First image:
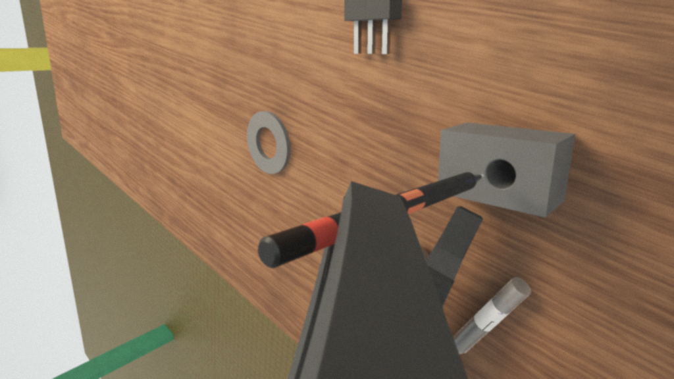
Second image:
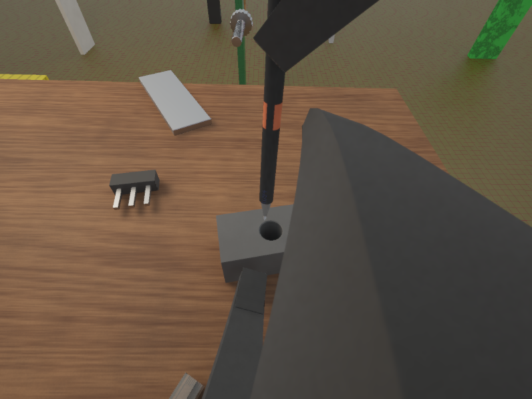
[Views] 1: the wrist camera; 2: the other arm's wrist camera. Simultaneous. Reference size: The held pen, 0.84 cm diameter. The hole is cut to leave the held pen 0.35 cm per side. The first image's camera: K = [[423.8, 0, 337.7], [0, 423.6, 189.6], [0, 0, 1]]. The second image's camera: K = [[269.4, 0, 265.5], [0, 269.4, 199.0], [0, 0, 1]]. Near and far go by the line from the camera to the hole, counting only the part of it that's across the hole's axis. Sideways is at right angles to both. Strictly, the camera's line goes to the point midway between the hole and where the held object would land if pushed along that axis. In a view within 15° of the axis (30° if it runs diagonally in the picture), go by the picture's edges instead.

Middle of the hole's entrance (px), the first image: (500, 174)
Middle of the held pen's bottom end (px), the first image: (482, 175)
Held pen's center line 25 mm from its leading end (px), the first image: (461, 182)
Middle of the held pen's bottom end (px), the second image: (264, 219)
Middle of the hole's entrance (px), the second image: (271, 230)
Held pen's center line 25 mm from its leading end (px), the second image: (266, 191)
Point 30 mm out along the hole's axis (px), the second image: (273, 202)
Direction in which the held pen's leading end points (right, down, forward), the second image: [-0.05, 0.71, 0.70]
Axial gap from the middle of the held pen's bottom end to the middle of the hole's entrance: 11.3 mm
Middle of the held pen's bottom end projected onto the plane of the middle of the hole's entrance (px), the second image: (264, 229)
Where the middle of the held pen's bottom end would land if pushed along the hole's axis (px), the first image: (492, 170)

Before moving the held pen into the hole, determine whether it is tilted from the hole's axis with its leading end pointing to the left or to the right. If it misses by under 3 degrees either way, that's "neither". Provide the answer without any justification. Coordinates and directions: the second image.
neither

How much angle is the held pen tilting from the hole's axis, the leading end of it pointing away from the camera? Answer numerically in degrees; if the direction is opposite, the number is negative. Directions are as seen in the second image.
-6

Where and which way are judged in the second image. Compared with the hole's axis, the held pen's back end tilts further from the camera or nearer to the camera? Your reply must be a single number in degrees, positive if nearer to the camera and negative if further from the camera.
-6
